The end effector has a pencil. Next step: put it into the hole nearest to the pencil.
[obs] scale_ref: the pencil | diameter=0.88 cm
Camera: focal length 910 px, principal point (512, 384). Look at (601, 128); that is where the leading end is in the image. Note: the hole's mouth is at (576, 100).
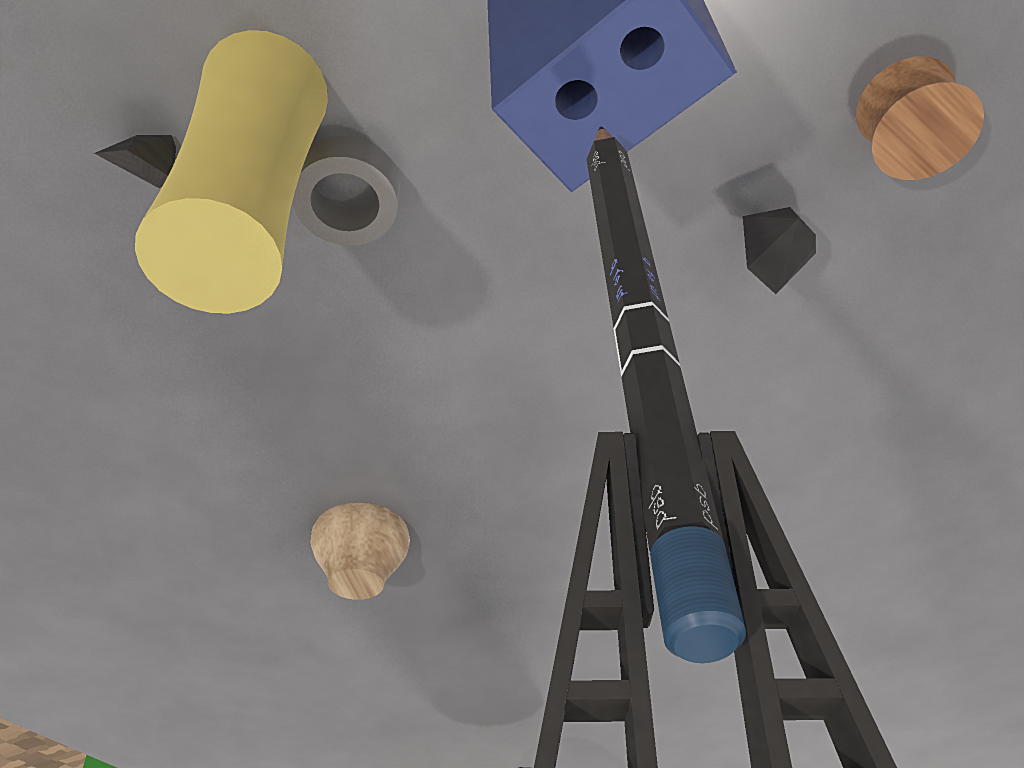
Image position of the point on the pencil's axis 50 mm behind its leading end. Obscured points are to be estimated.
(623, 235)
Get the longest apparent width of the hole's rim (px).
43 px
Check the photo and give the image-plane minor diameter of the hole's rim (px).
39 px
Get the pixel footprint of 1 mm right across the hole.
4.4
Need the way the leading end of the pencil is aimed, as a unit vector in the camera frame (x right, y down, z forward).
[0.00, -0.62, 0.79]
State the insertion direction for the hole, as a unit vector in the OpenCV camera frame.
[-0.04, -0.70, 0.71]
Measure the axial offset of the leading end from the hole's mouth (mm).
7.8 mm
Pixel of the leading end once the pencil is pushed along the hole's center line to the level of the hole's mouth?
(597, 111)
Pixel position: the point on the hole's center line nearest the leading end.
(579, 116)
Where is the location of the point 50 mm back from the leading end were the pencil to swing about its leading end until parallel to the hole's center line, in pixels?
(629, 261)
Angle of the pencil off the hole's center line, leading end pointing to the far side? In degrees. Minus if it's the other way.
7
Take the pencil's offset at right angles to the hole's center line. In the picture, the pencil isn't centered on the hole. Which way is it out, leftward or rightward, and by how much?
Rightward, 4.3 mm
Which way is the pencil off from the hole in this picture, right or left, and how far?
Right, 4.3 mm
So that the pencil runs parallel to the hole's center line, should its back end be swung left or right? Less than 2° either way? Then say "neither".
neither
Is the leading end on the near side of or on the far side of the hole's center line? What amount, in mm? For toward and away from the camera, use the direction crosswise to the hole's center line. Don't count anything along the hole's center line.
Far side, 4.0 mm
